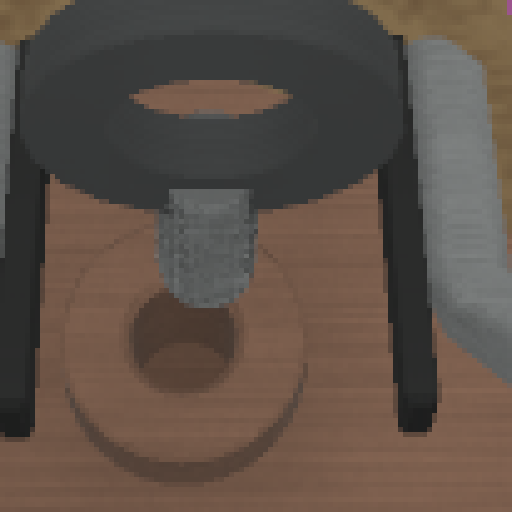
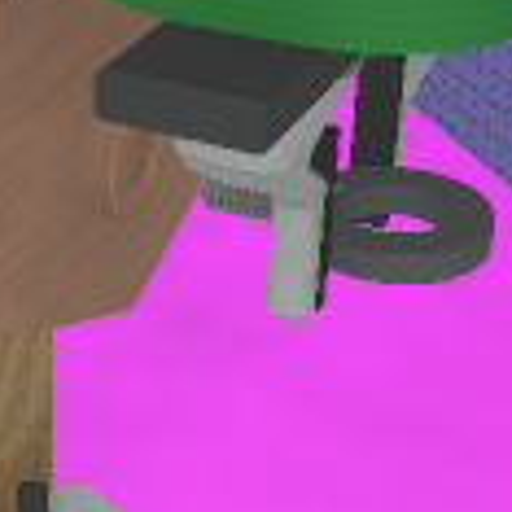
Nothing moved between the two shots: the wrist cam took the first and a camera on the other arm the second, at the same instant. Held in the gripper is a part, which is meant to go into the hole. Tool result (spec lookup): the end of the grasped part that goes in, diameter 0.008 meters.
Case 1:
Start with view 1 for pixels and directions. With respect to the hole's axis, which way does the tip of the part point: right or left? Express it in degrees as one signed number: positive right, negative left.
-1
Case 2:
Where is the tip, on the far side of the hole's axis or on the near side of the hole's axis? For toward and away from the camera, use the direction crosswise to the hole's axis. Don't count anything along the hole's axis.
far side
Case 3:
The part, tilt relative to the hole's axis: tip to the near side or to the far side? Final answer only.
far side
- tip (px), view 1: (206, 262)
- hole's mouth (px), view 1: (183, 333)
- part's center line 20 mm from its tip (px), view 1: (210, 147)
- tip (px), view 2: (212, 182)
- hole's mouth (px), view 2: (144, 155)
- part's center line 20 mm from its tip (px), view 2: (344, 212)
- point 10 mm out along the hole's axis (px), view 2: (205, 169)
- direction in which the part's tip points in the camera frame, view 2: [-0.83, -0.20, 0.52]
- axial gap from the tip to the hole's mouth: 12.1 mm
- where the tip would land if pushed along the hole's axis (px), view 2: (137, 164)
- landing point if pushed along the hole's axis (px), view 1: (207, 325)
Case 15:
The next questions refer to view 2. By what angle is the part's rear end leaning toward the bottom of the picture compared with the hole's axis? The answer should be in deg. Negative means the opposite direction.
-1
